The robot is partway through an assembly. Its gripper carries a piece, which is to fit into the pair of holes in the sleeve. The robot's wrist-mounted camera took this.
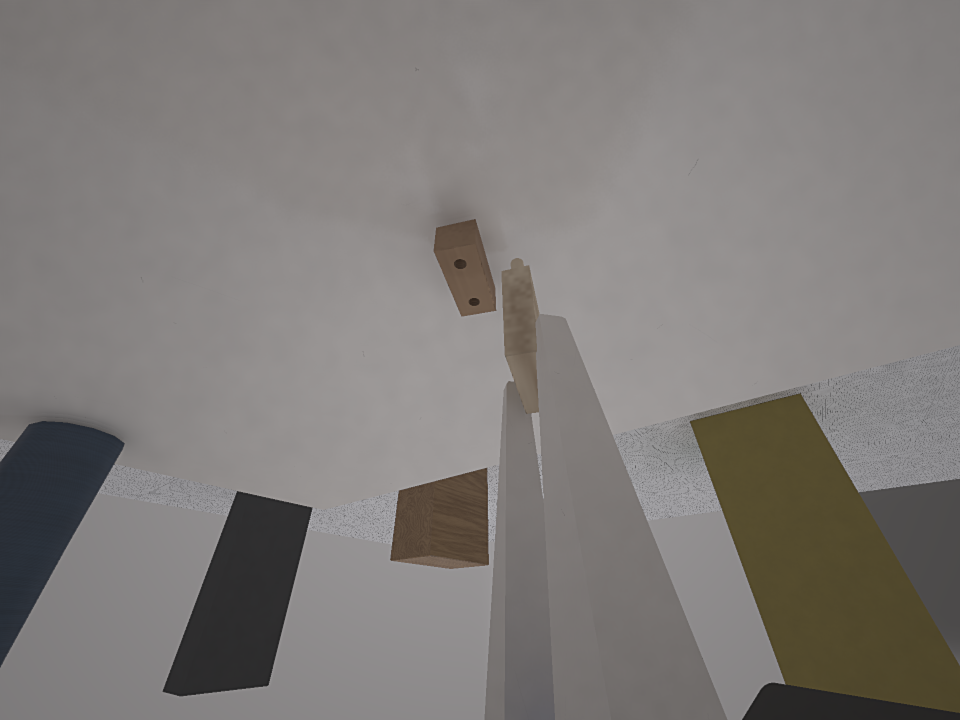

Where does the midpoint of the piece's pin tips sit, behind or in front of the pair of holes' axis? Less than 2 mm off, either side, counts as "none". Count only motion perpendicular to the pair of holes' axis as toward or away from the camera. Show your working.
Tip at [522, 285], pair of holes at [467, 284]
Gap along the axis ≈ 11.9 mm
Pushed straight in, it lands at [520, 266]
Its miss has a component of 15.4 px toward the viewer
Scale that way ≈ 1.68 px/mm
Offset = 15.4 / 1.68 = 9.2 mm
Answer: In front
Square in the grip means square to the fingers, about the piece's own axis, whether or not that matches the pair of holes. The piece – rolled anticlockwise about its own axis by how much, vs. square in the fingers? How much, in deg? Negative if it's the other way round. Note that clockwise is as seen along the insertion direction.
26
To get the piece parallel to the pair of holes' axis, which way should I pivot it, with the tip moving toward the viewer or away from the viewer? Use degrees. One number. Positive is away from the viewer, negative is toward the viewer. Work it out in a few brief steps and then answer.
Tip at [522, 285]
50 mm back along its center line: [531, 382]
If it were straight, that would be at [532, 385]
The difference has a component of 3.0 px toward the viewer
At about 1.53 px/mm, that's 3.0 / 1.53 = 2.0 mm
Its tail end leans asin(2.0 / 50) = 2° that way, so its tip points away from the viewer
Answer: -2
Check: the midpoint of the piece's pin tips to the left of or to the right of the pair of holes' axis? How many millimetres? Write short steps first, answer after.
Tip at [522, 285], pair of holes at [467, 284]
Gap along the axis ≈ 11.9 mm
Pushed straight in, it lands at [520, 266]
Its miss has a component of 53.6 px to the right
Scale that way ≈ 2.2 px/mm
Offset = 53.6 / 2.2 = 24.4 mm
Answer: Right, 24.4 mm
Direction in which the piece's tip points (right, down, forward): [0.01, -0.79, 0.61]
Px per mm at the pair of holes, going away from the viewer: 1.6
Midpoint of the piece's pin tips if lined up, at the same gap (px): [467, 302]
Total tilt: 2°
